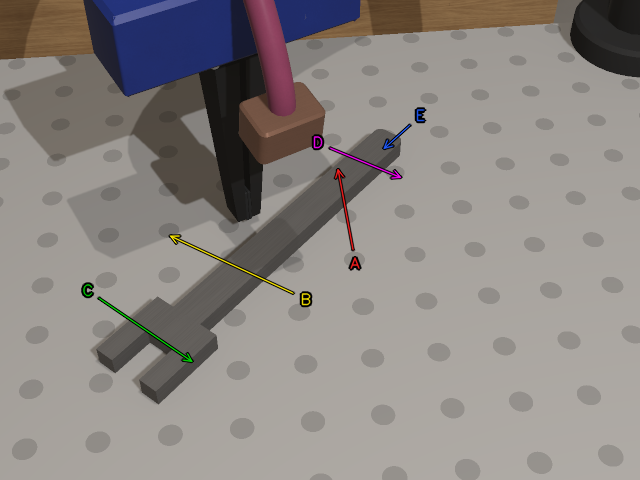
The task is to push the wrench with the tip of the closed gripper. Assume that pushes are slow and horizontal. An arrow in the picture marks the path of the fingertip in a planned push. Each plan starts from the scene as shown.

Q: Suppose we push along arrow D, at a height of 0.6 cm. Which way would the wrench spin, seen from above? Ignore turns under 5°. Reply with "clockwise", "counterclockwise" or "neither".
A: clockwise

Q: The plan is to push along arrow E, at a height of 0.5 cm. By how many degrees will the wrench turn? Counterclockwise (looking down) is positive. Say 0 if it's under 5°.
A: 0
